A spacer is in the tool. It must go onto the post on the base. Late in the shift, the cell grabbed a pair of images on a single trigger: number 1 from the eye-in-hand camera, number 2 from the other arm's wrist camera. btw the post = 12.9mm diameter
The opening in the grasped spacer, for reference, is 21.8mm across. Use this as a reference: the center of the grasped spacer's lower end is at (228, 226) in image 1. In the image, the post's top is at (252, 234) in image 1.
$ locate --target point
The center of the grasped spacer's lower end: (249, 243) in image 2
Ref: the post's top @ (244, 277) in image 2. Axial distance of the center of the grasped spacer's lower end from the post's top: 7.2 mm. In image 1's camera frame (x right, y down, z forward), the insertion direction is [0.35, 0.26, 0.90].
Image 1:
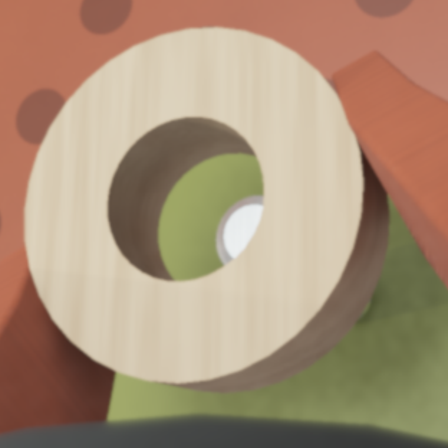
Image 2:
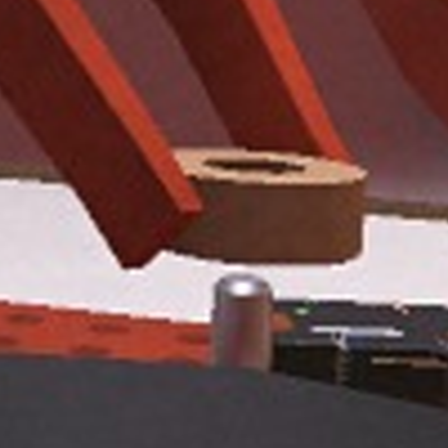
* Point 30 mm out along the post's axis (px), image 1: (172, 179)
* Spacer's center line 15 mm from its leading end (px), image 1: (188, 200)
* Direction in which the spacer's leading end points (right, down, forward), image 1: [0.35, 0.26, 0.90]
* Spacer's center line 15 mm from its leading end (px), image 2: (253, 173)
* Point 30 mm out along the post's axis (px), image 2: (251, 136)
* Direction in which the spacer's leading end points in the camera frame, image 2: [-0.05, 1.00, 0.06]
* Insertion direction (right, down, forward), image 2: [-0.05, 1.00, 0.06]
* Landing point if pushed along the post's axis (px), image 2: (247, 277)
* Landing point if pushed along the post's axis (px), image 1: (245, 237)
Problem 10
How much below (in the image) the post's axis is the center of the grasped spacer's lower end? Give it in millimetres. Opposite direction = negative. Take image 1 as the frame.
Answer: 0
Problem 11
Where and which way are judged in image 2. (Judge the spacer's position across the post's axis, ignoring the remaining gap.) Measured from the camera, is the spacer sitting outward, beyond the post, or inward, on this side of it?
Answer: Outward
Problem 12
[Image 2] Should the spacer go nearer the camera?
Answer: Yes
